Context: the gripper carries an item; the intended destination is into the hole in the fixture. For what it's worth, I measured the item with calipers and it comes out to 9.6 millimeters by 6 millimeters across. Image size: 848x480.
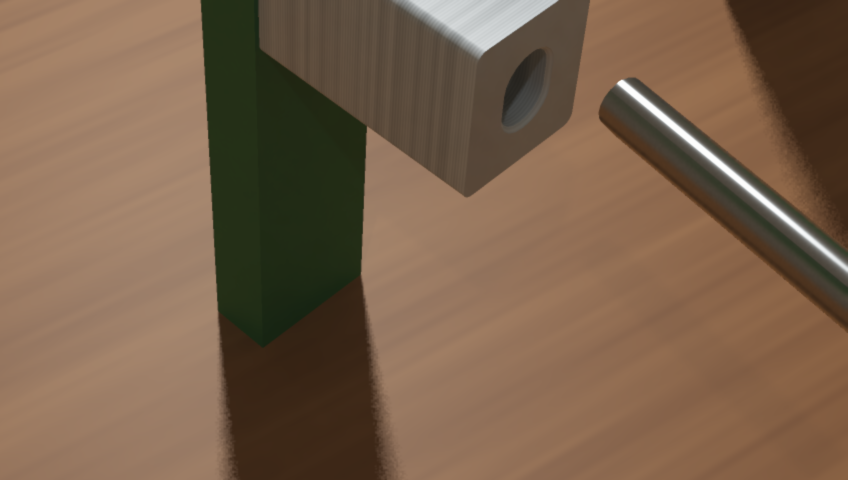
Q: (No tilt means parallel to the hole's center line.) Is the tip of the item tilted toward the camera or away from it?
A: away
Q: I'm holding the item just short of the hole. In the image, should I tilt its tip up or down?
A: Down
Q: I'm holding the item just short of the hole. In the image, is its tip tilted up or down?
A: Up
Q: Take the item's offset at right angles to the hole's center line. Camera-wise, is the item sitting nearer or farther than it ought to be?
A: nearer
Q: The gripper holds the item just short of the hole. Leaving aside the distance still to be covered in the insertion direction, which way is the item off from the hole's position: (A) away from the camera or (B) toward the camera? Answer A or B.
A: B
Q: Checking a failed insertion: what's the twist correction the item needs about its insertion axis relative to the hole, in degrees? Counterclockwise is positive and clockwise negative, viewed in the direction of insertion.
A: -36°
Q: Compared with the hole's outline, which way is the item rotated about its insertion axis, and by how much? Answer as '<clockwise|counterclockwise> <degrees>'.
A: counterclockwise 36
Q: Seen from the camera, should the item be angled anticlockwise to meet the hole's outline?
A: No
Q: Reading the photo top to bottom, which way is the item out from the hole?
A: Toward the top
